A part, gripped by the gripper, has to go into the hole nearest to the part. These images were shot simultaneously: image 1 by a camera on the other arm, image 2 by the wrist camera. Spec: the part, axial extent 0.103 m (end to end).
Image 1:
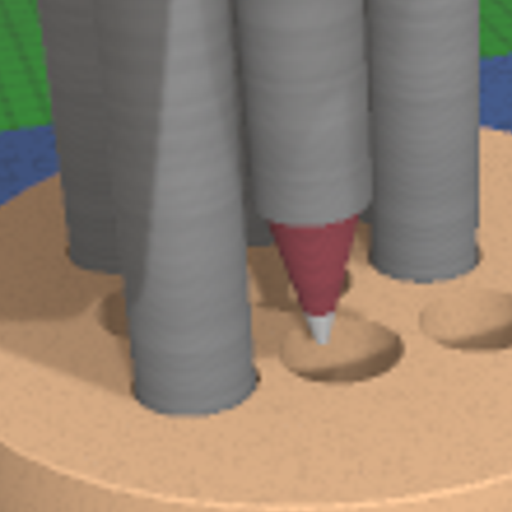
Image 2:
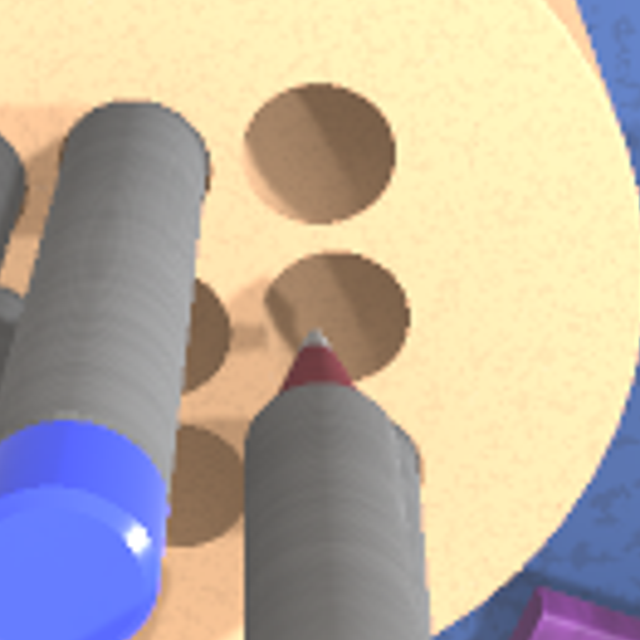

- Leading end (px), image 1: (322,342)
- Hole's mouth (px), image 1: (341,349)
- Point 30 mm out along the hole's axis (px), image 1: (331,122)
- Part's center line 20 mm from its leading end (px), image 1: (311,198)
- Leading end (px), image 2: (314,335)
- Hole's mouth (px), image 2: (335,318)
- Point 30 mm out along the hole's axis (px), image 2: (338,484)
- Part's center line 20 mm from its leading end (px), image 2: (320,447)
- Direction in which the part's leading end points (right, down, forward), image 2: [-0.02, -0.37, 0.93]
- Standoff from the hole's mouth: 0.2 mm
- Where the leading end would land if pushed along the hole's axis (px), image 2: (314,334)
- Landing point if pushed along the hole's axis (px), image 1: (322,343)
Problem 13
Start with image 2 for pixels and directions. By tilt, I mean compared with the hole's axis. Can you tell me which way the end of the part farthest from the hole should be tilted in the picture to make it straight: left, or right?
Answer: Left
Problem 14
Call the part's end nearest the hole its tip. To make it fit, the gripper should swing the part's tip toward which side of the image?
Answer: Right
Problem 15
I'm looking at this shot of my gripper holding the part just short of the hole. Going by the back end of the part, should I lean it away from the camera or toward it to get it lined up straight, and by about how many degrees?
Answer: Toward the camera, 2°
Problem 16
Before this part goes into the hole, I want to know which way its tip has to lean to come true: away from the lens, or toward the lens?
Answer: Away from the lens
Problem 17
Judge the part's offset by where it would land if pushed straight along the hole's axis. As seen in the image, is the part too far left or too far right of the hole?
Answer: Too far left
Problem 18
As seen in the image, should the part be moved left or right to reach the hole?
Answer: Right
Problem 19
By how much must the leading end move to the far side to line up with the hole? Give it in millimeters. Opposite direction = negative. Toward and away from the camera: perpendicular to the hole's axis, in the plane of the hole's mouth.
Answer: -1.8
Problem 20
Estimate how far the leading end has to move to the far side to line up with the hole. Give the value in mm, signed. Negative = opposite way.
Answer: -1.8
